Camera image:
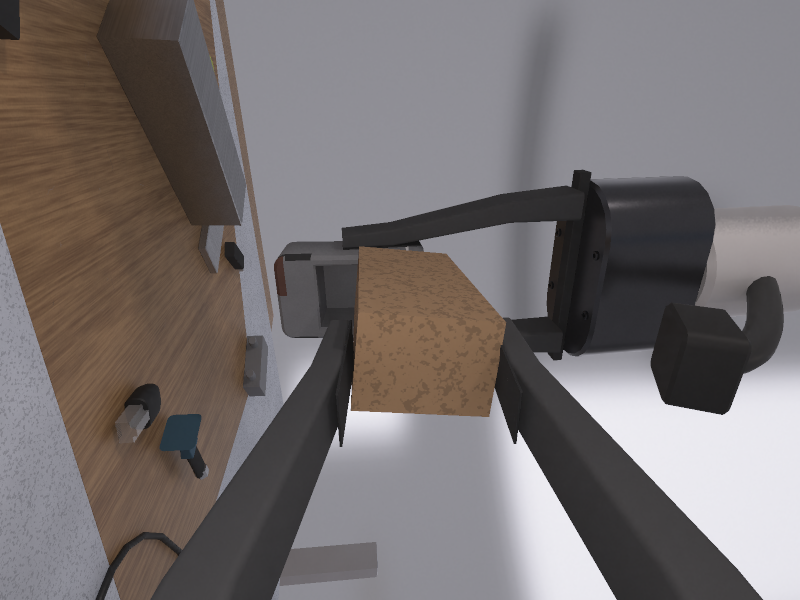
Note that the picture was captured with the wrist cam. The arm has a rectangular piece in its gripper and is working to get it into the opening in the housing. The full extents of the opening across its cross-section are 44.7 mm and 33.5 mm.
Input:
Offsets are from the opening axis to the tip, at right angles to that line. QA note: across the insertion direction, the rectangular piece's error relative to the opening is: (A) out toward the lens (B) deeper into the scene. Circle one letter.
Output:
A

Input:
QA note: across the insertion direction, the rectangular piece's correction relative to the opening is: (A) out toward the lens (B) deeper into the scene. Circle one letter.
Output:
B

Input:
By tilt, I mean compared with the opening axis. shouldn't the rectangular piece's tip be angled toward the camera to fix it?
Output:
yes

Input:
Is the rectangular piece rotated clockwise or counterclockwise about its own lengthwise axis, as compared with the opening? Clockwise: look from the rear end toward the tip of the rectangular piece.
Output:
clockwise

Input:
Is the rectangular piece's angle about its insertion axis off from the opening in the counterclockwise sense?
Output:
No.

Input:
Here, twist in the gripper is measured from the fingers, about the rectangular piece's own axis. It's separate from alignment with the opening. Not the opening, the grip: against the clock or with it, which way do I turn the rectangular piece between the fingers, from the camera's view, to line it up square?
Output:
against

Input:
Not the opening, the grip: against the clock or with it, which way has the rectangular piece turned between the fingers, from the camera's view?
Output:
with
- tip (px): (399, 281)
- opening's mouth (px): (362, 297)
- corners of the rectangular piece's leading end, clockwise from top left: (359, 246), (446, 253), (438, 313), (354, 307)
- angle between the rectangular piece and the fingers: 8°
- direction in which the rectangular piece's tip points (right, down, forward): [-0.08, -0.30, 0.95]
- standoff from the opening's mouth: 3.3 mm
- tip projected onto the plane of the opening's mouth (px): (399, 278)
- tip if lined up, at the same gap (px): (362, 300)
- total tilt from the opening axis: 8°
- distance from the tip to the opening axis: 21.1 mm
